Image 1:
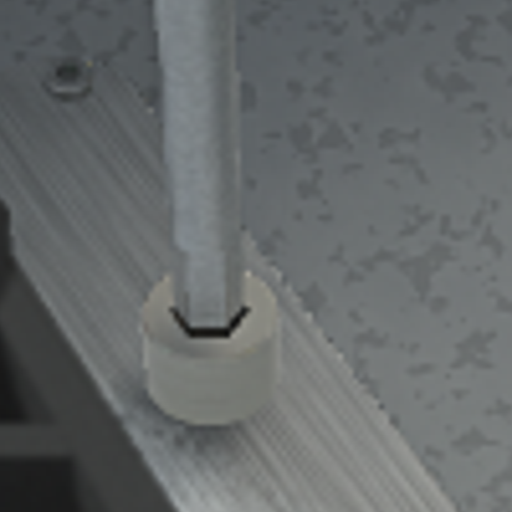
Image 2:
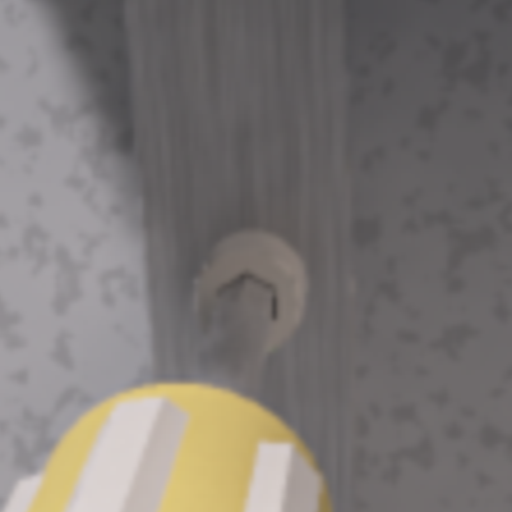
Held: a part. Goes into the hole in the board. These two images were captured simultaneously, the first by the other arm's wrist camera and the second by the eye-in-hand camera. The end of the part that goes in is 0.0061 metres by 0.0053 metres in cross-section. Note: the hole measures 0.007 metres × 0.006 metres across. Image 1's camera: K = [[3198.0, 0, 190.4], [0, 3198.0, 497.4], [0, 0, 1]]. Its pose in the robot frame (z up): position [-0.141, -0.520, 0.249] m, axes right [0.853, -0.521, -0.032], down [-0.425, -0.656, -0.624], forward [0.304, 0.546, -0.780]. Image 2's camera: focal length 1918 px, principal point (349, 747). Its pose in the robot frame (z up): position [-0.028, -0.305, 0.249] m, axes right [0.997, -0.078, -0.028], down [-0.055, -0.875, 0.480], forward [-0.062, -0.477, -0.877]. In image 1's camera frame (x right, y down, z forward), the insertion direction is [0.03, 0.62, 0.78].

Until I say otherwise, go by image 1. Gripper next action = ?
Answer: It's lined up and straight, so slide it straight in.
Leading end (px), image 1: (208, 308)
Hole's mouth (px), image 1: (209, 310)
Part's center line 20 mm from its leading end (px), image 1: (201, 143)
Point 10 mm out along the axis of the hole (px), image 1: (206, 230)
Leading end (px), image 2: (248, 302)
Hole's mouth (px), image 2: (248, 303)
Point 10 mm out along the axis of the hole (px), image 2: (240, 330)
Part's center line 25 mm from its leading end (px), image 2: (228, 373)
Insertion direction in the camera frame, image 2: [0.03, -0.48, 0.88]
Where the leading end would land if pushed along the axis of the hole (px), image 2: (248, 302)
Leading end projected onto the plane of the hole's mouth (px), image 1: (208, 309)
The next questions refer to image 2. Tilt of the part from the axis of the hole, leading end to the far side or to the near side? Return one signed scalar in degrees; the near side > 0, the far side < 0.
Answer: 0
